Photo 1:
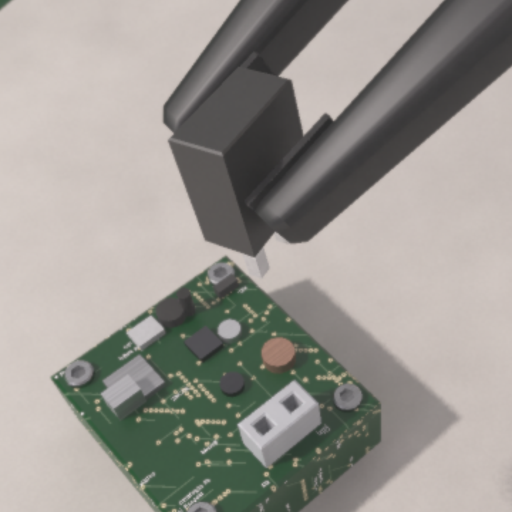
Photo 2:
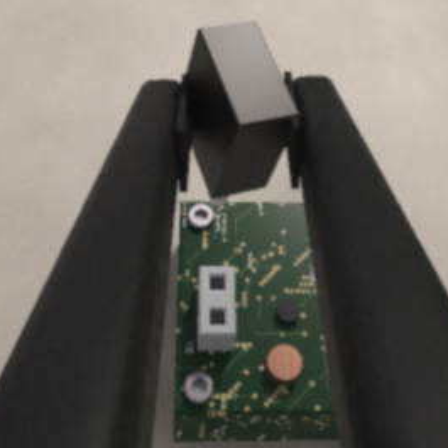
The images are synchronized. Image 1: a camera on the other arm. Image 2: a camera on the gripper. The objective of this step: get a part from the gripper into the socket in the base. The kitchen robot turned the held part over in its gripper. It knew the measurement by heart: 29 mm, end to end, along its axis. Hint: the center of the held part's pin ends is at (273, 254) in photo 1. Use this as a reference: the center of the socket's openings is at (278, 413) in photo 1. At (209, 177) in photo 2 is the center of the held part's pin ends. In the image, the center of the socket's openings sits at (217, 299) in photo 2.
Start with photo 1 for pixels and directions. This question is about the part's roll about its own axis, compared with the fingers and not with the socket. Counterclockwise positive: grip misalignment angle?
+19.2°
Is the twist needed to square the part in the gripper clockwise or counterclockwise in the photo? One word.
clockwise
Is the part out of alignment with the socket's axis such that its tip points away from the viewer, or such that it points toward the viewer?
toward
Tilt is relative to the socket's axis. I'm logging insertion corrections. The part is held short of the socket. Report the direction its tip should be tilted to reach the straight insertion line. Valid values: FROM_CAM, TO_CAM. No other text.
FROM_CAM
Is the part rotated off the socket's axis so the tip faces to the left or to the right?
right
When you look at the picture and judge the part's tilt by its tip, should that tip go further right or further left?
The tip should go further left.
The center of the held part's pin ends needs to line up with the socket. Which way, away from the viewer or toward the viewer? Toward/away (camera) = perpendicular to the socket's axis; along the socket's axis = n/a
away
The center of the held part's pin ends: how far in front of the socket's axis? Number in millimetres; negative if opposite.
2
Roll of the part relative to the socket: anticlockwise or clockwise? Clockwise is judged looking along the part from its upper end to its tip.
anticlockwise
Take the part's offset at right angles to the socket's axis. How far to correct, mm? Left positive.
5 mm
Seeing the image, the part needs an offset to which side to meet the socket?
The left
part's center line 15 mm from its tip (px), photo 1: (252, 184)
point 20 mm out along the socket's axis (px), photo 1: (268, 368)
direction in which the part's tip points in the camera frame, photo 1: [0.11, 0.62, 0.78]
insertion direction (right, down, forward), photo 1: [0.01, 0.53, 0.85]
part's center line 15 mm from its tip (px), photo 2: (227, 126)
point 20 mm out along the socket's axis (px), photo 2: (221, 260)
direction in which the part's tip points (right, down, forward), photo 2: [-0.22, 0.61, 0.76]
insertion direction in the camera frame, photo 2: [-0.07, 0.62, 0.78]
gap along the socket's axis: 58 mm
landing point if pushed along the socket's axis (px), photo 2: (199, 313)
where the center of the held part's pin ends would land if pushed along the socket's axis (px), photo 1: (301, 416)
